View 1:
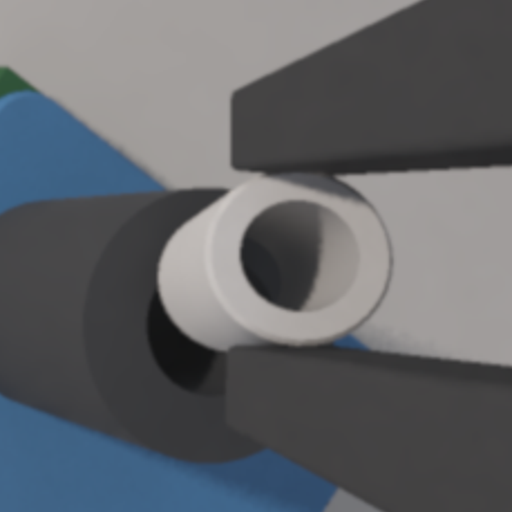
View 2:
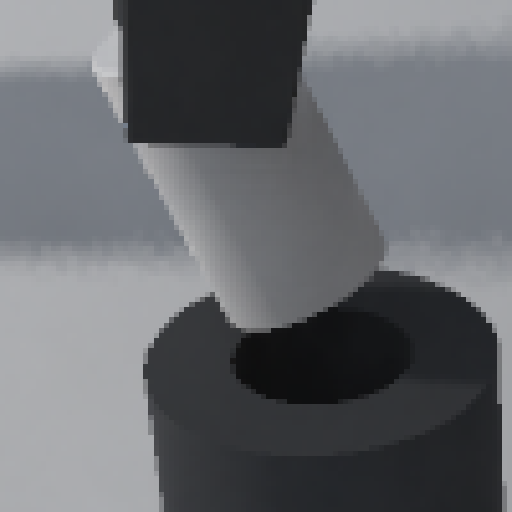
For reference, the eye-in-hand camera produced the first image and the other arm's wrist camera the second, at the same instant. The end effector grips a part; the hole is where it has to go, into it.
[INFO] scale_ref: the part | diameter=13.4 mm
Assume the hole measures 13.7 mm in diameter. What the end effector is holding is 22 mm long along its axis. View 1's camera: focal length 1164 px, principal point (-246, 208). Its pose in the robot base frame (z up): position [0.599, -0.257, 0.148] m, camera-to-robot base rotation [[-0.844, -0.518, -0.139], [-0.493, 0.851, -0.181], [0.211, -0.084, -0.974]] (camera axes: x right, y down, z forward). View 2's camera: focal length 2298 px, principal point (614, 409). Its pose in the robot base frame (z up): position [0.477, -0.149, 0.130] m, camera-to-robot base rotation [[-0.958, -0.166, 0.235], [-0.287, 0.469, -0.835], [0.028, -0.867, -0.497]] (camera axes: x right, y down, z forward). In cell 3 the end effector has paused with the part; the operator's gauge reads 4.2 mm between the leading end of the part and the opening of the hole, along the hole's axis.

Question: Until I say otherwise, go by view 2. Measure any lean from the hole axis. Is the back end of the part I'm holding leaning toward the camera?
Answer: No.
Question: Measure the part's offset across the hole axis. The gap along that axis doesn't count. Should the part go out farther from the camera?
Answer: No
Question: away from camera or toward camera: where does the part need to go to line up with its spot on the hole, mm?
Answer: toward camera, 4.5 mm
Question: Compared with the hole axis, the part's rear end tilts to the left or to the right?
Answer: left
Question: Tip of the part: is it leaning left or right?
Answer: Right.
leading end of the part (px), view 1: (233, 280)
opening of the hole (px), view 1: (211, 325)
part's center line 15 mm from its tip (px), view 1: (273, 264)
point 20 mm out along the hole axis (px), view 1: (350, 343)
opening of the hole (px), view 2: (322, 355)
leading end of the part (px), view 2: (306, 278)
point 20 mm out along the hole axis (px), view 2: (303, 117)
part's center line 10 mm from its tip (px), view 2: (249, 168)
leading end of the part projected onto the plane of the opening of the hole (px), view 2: (310, 325)
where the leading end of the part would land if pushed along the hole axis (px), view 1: (208, 278)
